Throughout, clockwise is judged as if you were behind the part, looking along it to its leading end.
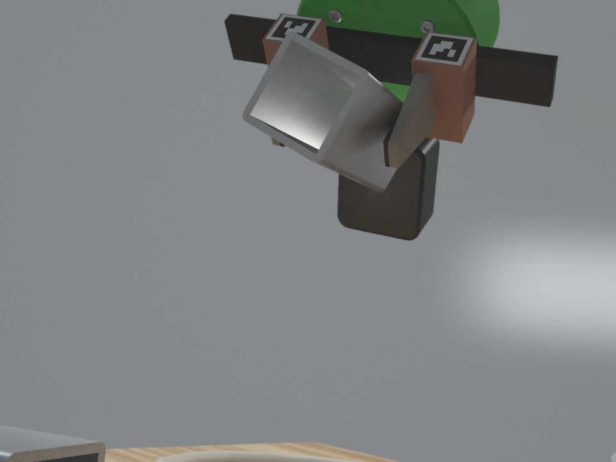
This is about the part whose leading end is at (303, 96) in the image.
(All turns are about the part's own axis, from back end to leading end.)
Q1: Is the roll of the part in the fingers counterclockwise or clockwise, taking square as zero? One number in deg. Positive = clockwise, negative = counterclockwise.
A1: -18.3
